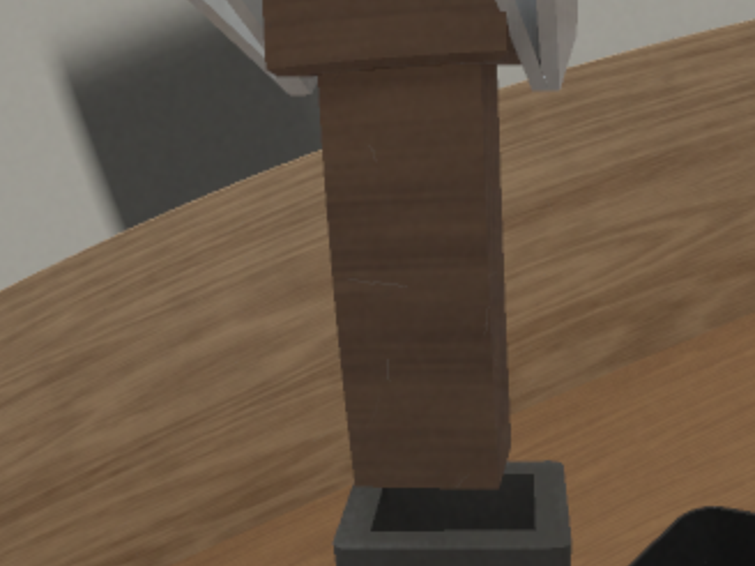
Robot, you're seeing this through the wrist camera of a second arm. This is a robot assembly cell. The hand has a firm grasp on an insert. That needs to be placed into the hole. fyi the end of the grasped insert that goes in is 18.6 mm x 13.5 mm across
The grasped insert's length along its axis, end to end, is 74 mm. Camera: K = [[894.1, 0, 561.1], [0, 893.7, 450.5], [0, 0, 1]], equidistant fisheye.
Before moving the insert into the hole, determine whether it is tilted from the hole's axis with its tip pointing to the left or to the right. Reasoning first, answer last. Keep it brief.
Tip at (435,465)
50 mm back along its center line: (411,76)
If it were straight, that would be at (423,76)
The difference has a component of 12.3 px to the left
At about 8.56 px/mm, that's 12.3 / 8.56 = 1.4 mm
Its tail end leans asin(1.4 / 50) = 2° that way, so its tip points to the right
Final answer: right
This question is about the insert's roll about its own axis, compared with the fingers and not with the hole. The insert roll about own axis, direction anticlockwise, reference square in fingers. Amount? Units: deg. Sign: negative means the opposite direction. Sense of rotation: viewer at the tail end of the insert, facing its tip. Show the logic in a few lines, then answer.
Across its tip, its midline runs from (368,465) to (505,466)
Square in the fingers, that would run from (374,458) to (501,473)
So it's rolled about 13° anticlockwise
Final answer: 13
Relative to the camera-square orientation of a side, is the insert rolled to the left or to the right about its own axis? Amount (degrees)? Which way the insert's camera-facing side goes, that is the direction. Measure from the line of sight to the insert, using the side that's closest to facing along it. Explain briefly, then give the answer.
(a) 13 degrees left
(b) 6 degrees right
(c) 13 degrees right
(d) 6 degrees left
Across its tip, its midline runs from (368,465) to (505,466)
Square to the camera, that would run from (366,471) to (505,460)
So it's rolled about 13° to the left
Final answer: a
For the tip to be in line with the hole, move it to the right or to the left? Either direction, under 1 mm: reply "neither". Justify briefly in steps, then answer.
Tip at (435,465), hole at (456,501)
Gap along the axis ≈ 5.4 mm
Pushed straight in, it lands at (437,501)
Its miss has a component of 18.4 px to the left
Scale that way ≈ 7.39 px/mm
Offset = 18.4 / 7.39 = 2.5 mm
Final answer: right
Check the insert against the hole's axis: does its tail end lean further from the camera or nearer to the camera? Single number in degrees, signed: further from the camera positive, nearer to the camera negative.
2
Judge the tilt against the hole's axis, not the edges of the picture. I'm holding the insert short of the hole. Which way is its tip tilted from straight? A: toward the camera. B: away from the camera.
A
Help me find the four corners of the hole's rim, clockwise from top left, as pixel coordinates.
(386,475), (533,474), (535,530), (370,530)
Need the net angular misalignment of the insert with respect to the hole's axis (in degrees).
2
